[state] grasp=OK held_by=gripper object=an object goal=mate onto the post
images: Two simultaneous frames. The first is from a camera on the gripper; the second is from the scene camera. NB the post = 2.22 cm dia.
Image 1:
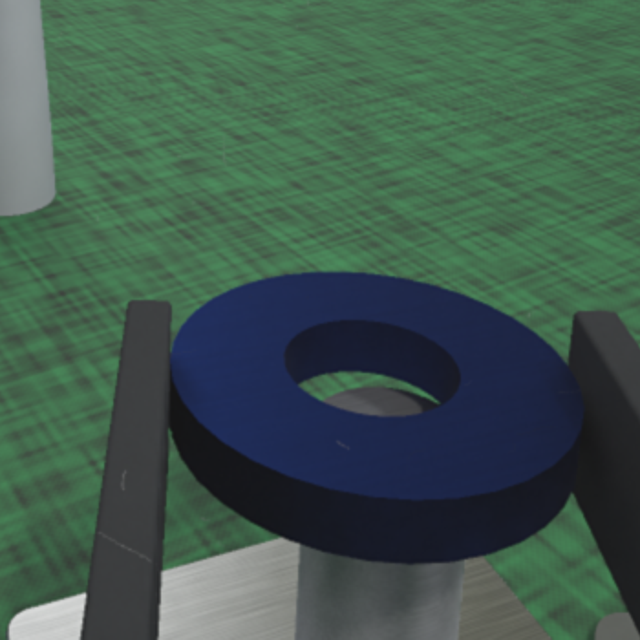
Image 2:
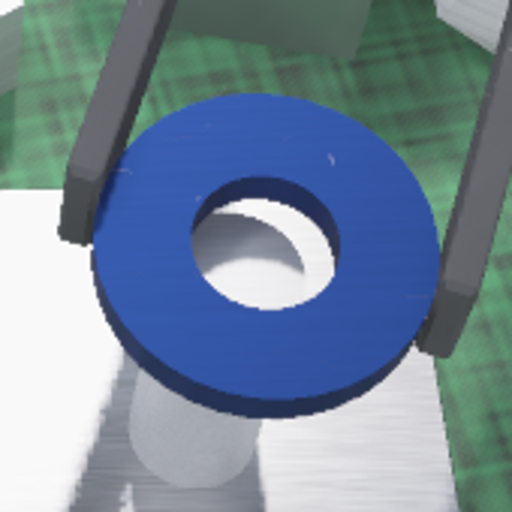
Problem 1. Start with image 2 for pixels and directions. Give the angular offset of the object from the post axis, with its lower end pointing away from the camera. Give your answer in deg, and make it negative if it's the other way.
+2.9

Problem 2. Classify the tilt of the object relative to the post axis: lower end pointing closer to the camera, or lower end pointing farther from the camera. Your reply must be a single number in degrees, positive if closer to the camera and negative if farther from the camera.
-2.9

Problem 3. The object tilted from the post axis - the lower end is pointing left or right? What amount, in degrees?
right, 0.8 deg
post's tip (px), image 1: (389, 437)
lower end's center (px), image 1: (367, 420)
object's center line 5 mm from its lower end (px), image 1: (369, 385)
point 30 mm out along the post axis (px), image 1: (405, 231)
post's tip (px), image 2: (234, 274)
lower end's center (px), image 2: (259, 264)
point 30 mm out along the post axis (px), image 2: (260, 176)
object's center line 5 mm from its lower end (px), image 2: (263, 250)
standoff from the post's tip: 3 mm
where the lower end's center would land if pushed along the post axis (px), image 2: (256, 275)
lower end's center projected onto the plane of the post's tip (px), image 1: (365, 442)
